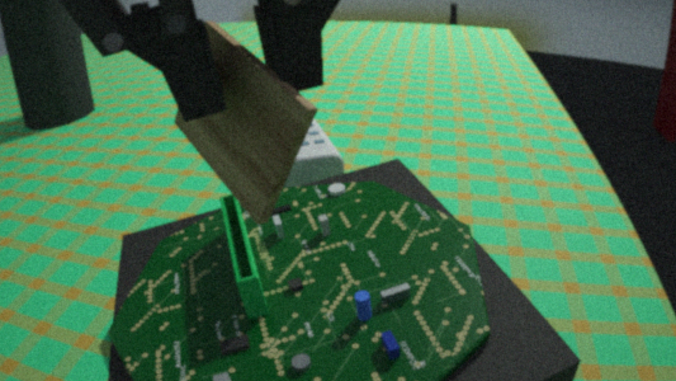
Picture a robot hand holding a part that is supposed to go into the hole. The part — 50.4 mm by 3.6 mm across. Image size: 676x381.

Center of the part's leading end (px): [215, 168]
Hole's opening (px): [235, 231]
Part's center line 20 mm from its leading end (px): [235, 111]
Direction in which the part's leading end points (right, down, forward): [-0.35, 0.77, 0.54]
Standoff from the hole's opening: 27.8 mm
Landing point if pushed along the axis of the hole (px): [237, 241]
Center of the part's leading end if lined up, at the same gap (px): [214, 159]
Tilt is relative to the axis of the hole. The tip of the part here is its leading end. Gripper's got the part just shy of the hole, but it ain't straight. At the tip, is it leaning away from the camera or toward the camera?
Away
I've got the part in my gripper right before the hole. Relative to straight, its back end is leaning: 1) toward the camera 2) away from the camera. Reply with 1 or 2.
1
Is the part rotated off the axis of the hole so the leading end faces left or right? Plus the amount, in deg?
29 degrees left
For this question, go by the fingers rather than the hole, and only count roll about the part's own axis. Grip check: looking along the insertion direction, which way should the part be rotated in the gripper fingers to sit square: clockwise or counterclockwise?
Clockwise
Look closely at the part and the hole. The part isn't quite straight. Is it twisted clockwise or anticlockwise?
anticlockwise
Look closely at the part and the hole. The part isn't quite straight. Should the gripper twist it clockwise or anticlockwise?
clockwise
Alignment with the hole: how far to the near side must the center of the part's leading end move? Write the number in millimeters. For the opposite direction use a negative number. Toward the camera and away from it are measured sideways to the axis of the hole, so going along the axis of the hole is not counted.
-6.1
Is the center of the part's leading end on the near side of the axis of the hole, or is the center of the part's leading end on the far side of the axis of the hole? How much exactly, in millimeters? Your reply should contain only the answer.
6.1 mm to the near side
